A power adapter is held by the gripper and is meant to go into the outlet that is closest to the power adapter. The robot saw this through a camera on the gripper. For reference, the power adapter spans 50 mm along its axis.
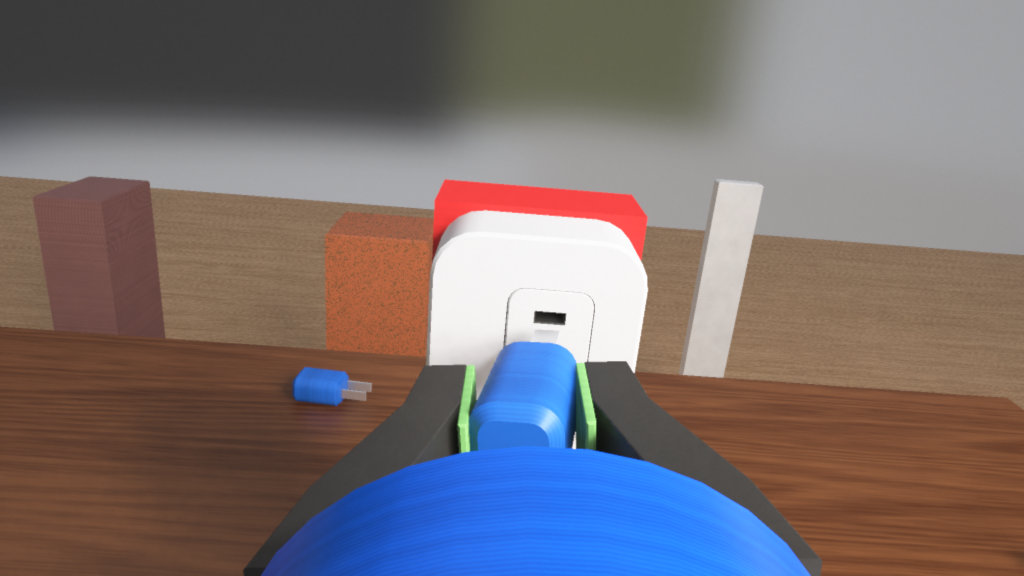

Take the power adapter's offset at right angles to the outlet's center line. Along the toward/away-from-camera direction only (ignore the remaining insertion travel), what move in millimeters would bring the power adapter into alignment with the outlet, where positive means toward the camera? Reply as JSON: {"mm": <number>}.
{"mm": 2}

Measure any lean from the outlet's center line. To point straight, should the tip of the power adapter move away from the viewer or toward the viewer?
toward

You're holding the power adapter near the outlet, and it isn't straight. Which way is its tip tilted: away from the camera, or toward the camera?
away

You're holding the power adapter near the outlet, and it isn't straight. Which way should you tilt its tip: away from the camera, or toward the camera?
toward

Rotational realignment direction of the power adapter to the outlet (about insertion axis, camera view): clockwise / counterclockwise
clockwise

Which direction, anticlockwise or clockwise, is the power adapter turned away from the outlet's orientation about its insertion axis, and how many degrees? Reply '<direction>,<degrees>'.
anticlockwise,6

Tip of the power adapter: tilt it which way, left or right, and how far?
9° to the left

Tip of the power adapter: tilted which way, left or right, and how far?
9° to the right

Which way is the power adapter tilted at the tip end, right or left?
Right
